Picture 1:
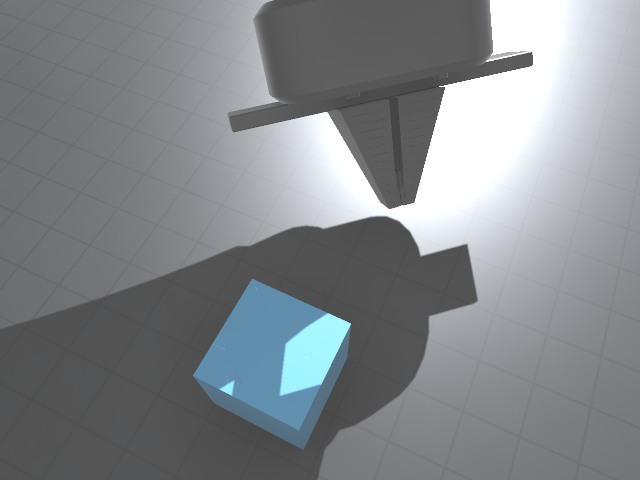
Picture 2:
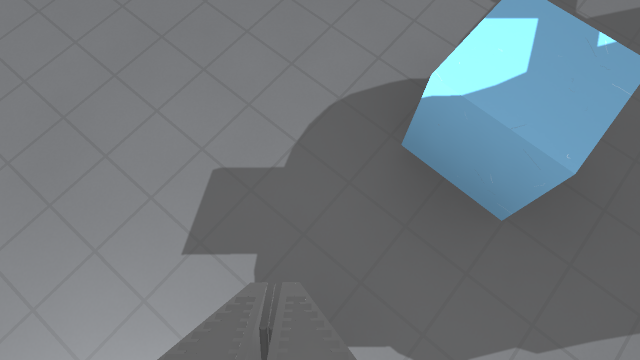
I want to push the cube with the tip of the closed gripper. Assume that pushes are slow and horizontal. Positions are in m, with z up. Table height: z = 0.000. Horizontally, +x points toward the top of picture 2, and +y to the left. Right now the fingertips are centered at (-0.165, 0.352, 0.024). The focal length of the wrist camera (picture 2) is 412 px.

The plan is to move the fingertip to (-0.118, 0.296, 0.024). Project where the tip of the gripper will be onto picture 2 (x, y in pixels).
(484, 127)

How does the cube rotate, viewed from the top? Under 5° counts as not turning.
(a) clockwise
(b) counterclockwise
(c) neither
c

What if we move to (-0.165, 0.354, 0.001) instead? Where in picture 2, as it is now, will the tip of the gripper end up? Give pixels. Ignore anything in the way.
(274, 309)
